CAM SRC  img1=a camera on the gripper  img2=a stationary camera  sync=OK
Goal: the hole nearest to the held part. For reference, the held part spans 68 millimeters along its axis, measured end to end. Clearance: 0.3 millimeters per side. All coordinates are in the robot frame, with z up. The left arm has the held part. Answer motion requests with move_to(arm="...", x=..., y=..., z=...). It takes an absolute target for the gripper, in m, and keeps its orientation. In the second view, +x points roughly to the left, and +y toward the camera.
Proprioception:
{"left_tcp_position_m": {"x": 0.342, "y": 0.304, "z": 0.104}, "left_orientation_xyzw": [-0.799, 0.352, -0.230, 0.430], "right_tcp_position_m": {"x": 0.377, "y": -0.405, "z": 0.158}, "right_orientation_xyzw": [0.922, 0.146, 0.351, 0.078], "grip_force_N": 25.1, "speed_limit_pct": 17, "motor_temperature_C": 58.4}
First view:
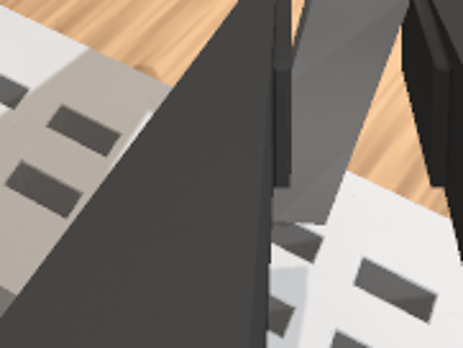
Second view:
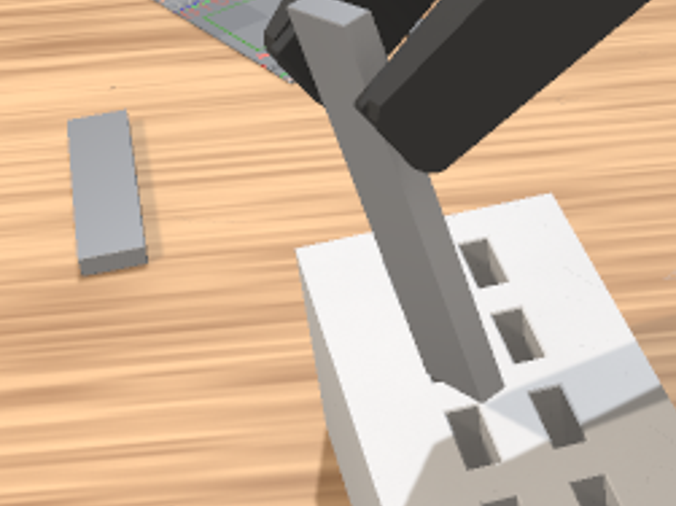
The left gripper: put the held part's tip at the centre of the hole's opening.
move_to(arm="left", x=0.342, y=0.304, z=0.093)
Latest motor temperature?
58.4 C
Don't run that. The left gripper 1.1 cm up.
move_to(arm="left", x=0.342, y=0.304, z=0.115)
